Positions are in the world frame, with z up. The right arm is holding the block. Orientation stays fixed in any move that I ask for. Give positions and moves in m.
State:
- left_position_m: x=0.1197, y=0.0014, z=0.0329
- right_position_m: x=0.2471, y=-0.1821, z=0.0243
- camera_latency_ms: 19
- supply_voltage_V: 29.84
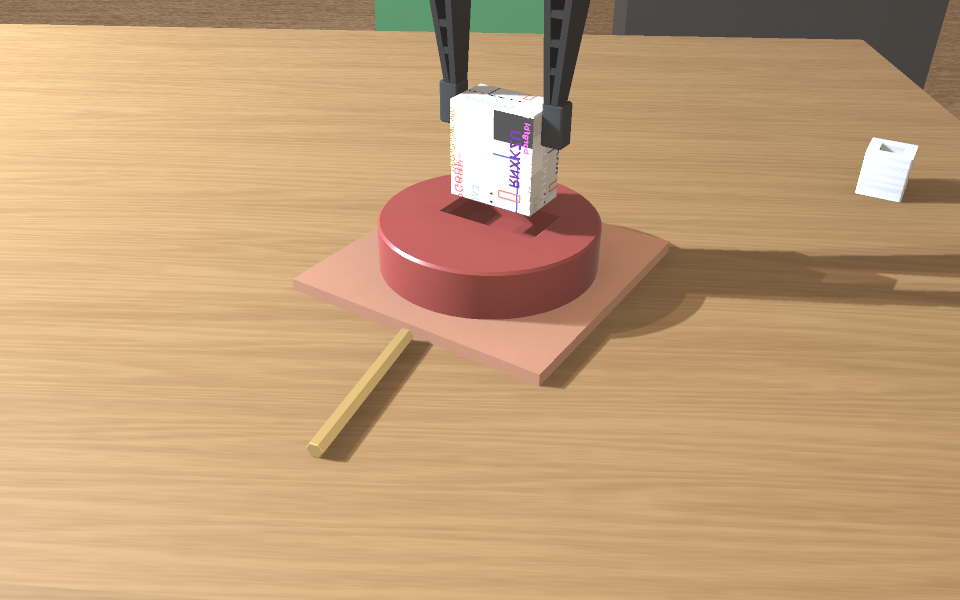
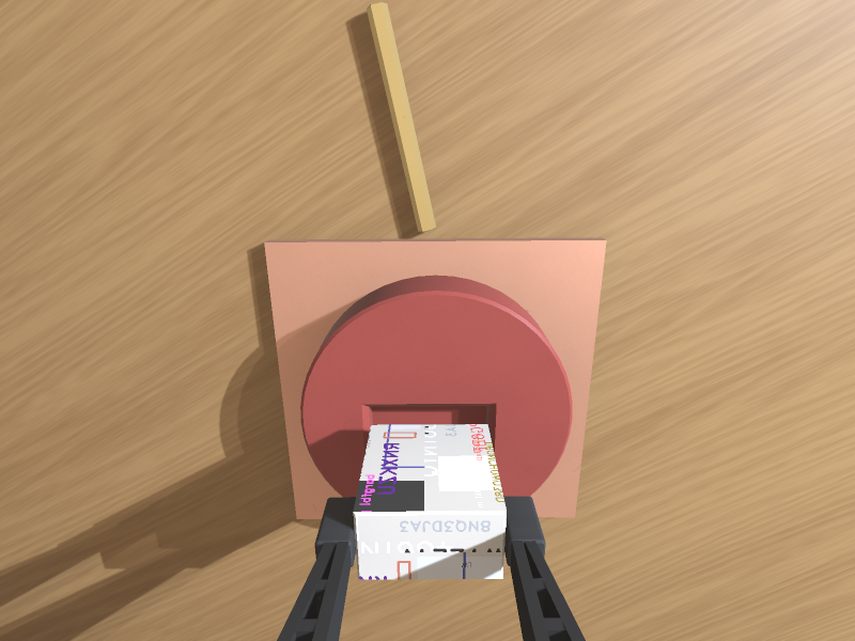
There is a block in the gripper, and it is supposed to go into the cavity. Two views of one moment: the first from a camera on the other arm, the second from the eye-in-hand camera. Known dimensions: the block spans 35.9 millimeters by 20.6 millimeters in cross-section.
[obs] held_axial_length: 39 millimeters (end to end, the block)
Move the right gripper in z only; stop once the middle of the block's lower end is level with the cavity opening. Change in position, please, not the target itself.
x=0.0000, y=0.0000, z=-0.0067
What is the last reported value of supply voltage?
29.84 V
